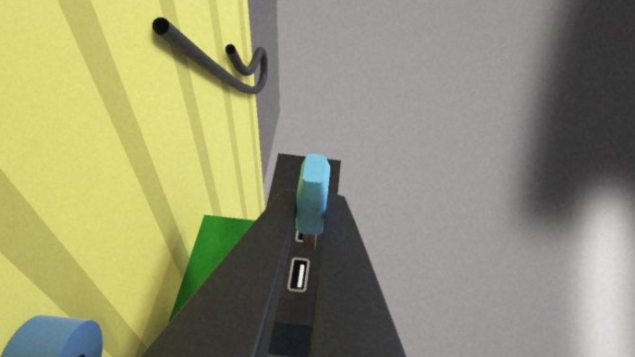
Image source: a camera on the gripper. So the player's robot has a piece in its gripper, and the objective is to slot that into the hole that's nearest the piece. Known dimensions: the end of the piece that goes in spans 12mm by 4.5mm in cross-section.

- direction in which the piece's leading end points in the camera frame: [-0.07, 0.65, 0.75]
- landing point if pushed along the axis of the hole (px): (308, 263)
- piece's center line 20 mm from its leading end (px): (312, 200)
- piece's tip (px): (310, 234)
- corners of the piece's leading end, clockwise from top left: (306, 220), (318, 222), (315, 249), (302, 248)
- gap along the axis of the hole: 0.0203 m
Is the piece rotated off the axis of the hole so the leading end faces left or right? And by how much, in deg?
0°
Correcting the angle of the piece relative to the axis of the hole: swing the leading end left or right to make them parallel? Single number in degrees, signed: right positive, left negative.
0
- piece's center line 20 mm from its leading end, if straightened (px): (313, 200)
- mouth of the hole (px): (298, 274)
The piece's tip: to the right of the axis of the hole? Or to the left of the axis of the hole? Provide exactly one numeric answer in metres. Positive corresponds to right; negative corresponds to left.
0.0035
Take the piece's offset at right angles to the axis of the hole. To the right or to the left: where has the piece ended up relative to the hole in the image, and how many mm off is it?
To the right, 3.5 mm
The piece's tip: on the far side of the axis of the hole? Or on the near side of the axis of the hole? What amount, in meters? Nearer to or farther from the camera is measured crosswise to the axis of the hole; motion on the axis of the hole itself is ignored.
0.0049 m to the far side
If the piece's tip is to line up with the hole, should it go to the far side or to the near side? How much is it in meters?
0.0049 m to the near side
